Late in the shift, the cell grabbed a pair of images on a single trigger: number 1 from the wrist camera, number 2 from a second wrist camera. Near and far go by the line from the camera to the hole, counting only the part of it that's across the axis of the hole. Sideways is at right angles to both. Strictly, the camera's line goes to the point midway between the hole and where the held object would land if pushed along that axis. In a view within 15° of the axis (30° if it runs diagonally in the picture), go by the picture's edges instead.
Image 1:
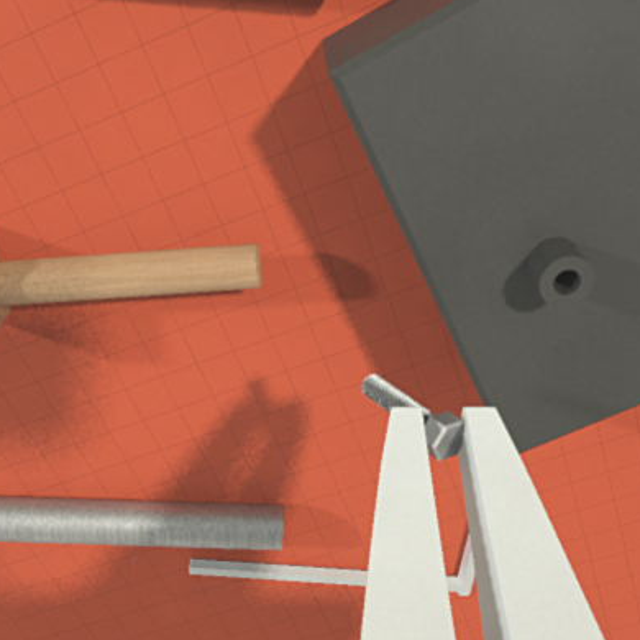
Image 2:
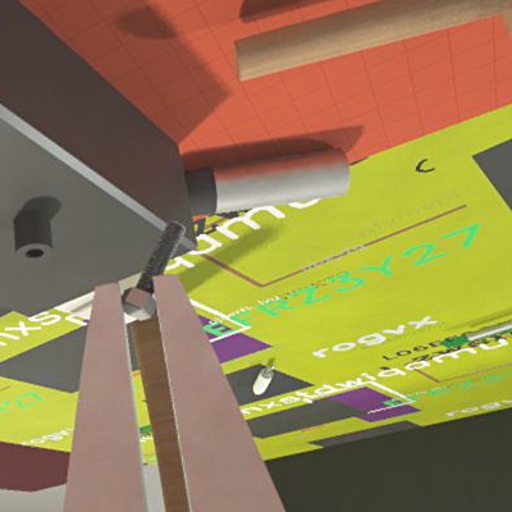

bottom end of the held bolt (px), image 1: (370, 384)
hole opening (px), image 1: (566, 282)
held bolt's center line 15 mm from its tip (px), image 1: (427, 425)
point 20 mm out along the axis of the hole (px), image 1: (602, 335)
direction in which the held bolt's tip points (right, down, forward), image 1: [-0.54, -0.48, 0.69]
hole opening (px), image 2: (34, 253)
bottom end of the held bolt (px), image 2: (176, 226)
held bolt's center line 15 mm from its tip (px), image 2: (145, 288)
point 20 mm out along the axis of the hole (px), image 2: (41, 331)
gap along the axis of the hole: 8 mm
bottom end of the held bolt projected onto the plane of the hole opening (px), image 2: (170, 193)
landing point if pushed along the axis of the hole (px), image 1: (367, 362)

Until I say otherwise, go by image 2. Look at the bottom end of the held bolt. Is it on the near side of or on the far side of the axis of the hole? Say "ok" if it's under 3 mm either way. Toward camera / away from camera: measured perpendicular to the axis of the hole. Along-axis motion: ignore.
near side

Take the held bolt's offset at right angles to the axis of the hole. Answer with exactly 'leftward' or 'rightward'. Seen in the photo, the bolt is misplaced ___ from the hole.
rightward

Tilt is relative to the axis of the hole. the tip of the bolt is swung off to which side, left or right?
right

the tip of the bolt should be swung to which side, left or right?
left
